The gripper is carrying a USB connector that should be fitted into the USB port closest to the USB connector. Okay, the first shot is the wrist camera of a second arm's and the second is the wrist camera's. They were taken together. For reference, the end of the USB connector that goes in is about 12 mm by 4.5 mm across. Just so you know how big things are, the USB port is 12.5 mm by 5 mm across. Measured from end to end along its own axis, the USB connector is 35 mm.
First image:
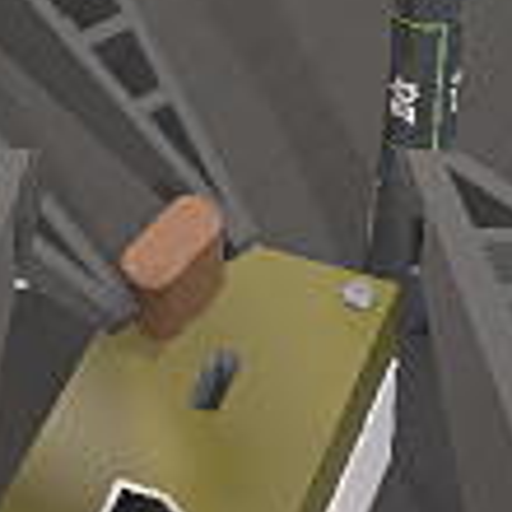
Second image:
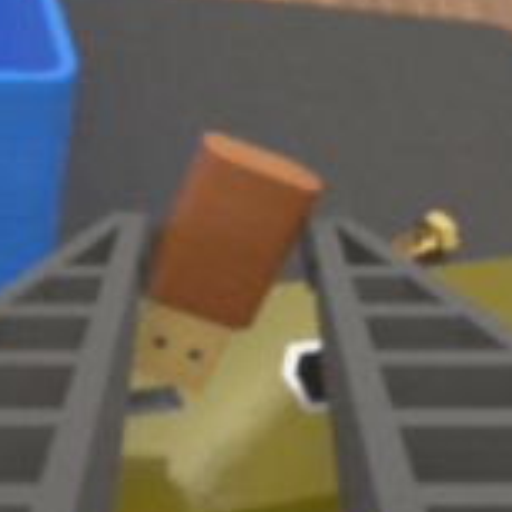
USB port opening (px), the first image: (215, 380)
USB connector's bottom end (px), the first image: (182, 326)
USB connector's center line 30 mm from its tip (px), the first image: (173, 254)
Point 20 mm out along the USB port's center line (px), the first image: (212, 303)
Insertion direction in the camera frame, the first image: [0.02, 0.70, 0.71]
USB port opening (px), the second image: (140, 401)
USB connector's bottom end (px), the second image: (161, 373)
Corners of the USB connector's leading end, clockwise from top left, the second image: (121, 352), (199, 377), (201, 394), (122, 368)
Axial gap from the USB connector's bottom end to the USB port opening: 11.4 mm
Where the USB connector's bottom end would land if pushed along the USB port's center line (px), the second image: (150, 429)
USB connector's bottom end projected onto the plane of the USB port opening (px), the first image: (184, 369)

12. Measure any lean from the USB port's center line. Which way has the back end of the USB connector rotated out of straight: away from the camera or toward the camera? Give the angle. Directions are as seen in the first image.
Toward the camera, 19°

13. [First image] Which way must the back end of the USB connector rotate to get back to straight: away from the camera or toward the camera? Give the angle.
Away from the camera, 19°

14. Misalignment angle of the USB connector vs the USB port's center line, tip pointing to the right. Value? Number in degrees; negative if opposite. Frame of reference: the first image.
1

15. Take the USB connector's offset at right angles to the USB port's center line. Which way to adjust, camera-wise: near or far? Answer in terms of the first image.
Near.

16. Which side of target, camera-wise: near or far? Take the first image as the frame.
Far.

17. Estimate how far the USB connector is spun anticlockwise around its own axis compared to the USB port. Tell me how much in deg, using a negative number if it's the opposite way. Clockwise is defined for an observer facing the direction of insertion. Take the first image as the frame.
-21

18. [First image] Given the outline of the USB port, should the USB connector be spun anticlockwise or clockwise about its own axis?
Anticlockwise

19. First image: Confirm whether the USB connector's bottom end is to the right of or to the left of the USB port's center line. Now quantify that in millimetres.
Left, 5.1 mm

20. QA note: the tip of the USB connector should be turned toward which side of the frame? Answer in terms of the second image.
Right
